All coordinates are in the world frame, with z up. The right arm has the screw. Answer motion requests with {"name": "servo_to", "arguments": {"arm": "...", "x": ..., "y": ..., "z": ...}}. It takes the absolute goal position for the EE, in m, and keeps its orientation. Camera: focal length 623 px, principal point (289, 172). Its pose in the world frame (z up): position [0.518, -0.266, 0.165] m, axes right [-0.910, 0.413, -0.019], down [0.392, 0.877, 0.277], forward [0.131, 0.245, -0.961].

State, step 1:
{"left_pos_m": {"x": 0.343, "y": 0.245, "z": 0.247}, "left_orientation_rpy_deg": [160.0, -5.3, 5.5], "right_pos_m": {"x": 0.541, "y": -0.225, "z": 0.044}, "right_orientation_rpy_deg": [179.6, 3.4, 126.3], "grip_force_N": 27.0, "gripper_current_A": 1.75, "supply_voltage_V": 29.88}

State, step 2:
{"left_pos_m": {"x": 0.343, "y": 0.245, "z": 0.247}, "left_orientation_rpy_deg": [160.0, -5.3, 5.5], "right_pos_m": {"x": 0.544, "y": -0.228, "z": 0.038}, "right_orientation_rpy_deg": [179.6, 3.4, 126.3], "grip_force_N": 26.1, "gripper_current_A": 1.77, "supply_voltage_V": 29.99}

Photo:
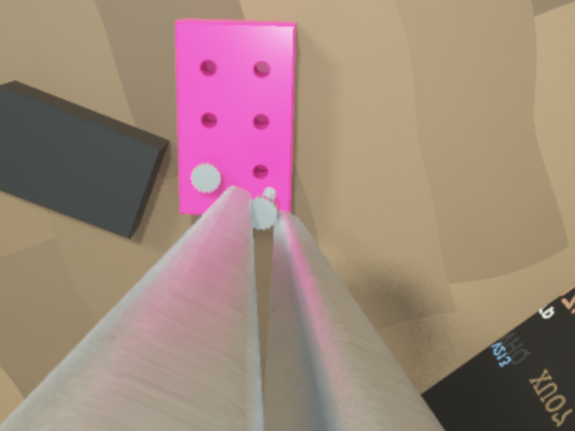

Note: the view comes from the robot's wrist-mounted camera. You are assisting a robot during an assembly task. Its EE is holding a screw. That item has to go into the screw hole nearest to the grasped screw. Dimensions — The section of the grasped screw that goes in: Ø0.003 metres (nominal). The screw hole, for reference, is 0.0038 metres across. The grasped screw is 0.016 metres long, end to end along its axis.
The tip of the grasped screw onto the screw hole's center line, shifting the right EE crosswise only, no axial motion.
{"name": "servo_to", "arguments": {"arm": "right", "x": 0.545, "y": -0.231, "z": 0.038}}

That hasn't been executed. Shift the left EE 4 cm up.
{"name": "servo_to", "arguments": {"arm": "left", "x": 0.343, "y": 0.245, "z": 0.287}}
